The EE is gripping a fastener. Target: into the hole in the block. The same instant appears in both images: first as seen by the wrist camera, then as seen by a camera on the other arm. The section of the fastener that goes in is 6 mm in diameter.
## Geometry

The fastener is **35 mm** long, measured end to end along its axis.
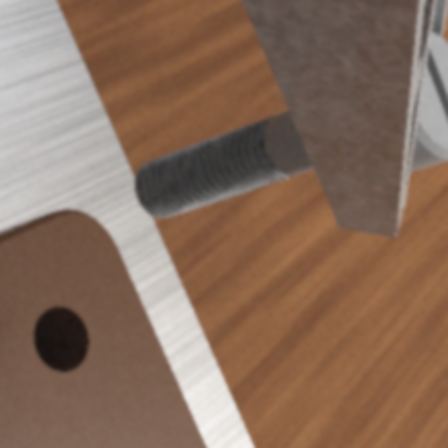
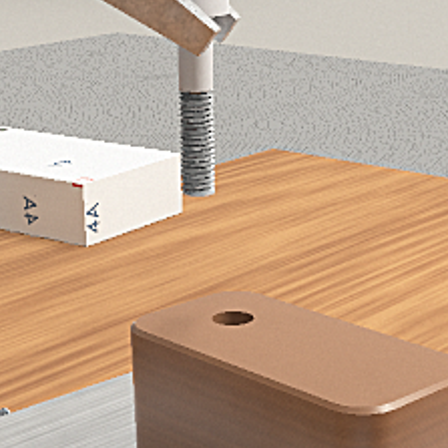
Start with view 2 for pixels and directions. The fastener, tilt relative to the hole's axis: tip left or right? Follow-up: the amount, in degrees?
0.5° left
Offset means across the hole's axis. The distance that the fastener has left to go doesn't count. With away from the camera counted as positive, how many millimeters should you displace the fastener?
-10.7 mm
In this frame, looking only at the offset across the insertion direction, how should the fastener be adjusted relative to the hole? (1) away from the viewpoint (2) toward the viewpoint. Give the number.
2
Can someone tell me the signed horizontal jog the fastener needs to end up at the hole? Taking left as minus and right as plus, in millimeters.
+5.4 mm
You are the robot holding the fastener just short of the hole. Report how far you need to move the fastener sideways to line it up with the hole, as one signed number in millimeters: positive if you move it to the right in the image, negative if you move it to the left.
+5.4 mm
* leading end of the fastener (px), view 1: (155, 190)
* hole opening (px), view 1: (61, 339)
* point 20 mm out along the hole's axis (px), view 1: (185, 306)
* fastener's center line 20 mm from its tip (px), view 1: (303, 138)
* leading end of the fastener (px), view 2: (198, 192)
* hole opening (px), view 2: (232, 318)
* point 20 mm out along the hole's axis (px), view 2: (230, 205)
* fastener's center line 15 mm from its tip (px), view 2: (196, 106)
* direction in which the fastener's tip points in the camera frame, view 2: [0.00, 0.92, 0.40]
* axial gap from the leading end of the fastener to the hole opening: 19.5 mm
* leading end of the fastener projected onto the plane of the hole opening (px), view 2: (201, 299)
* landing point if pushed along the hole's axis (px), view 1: (38, 232)
